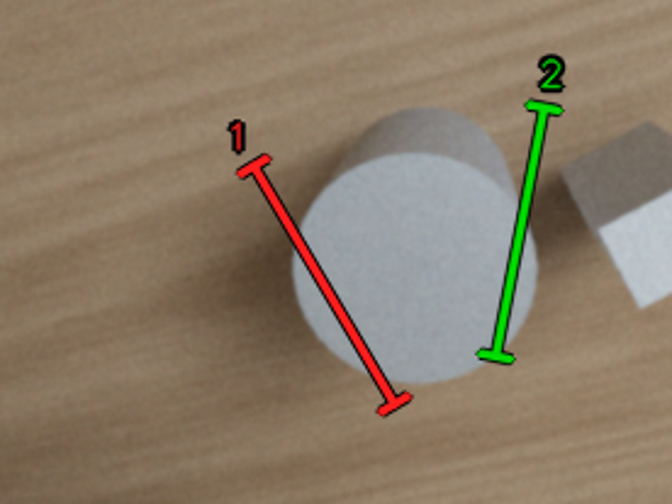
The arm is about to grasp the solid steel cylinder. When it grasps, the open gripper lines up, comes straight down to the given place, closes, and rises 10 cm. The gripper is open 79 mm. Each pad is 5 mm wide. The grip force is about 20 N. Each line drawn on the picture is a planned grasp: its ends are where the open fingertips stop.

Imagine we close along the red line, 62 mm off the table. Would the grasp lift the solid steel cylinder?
No.
